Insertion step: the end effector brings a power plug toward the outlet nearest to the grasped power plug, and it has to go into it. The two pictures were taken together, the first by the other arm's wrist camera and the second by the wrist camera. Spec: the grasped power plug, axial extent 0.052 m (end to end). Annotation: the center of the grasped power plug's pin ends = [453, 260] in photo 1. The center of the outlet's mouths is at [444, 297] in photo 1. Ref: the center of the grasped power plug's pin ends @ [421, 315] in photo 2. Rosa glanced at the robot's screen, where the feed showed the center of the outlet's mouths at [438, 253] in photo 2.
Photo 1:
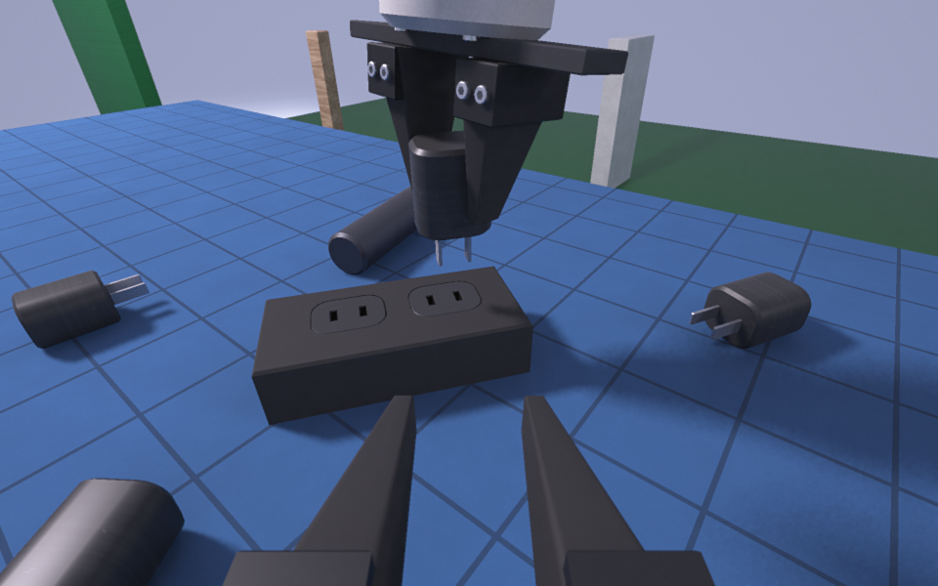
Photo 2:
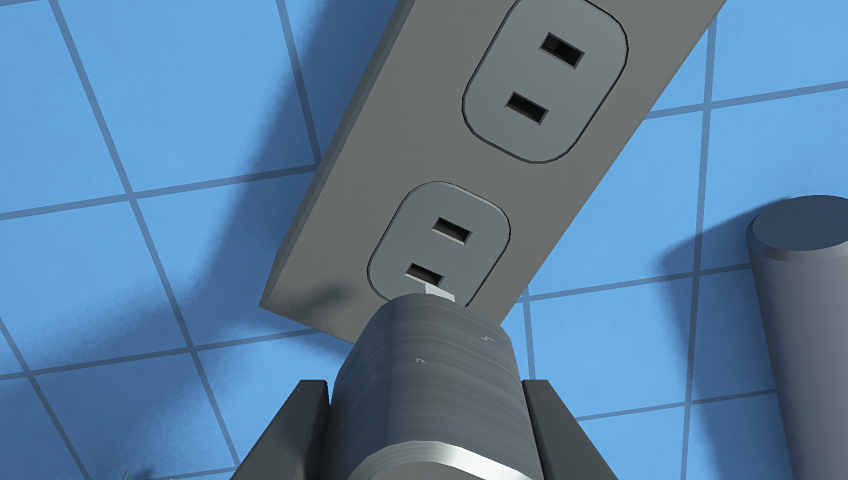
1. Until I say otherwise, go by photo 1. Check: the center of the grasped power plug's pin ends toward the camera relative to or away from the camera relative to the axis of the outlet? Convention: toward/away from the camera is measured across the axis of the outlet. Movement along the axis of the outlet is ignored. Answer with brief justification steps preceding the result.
Photo 1: leading end at [453, 260], outlet at [444, 297]
Photo 2: leading end at [421, 315], outlet at [438, 253]
Let g be the gap along the axis, d the offset away from photo 1's camera, and s the offset to the right in photo 1
s ≈ 4.9 mm
In photo 1 it looks 15.8 mm out along the axis: 0.84 g + 0.54 d - 0.01 s = 15.8
In photo 2 it looks -4.8 mm across the axis (right is positive): 0.68 d - 0.74 s = -4.8
Solving: g = 20.0 mm, d = -1.7 mm
Answer: toward

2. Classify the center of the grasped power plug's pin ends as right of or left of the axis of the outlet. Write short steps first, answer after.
Leading end at [453, 260], outlet at [444, 297]
Gap along the axis ≈ 20.0 mm
Pushed straight in, it lands at [455, 299]
Its miss has a component of 10.6 px right
Scale that way ≈ 2.18 px/mm
Offset = 10.6 / 2.18 = 4.9 mm
Answer: right

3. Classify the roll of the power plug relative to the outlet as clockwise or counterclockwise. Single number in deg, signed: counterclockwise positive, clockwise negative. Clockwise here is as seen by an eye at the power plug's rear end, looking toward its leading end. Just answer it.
-1

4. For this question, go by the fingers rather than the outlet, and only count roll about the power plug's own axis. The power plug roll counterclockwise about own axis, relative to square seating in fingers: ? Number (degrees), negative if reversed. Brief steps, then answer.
Across its leading end, its midline runs from [437, 263] to [469, 258]
Square in the fingers, that would run from [441, 266] to [465, 255]
So it's rolled about 29° clockwise
Answer: -29
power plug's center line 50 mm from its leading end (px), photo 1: [450, 145]
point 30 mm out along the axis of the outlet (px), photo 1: [441, 238]
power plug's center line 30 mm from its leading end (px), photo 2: [423, 423]
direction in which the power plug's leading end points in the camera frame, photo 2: [-0.01, -0.44, 0.90]
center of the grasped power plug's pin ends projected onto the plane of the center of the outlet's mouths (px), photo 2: [418, 264]

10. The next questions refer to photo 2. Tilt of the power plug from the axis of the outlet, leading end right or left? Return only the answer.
right

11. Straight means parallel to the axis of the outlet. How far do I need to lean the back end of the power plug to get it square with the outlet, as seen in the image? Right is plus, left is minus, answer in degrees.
2°

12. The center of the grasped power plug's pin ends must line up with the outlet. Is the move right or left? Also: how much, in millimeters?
right, 4.7 mm

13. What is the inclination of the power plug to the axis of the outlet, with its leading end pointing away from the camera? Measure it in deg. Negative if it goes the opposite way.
1
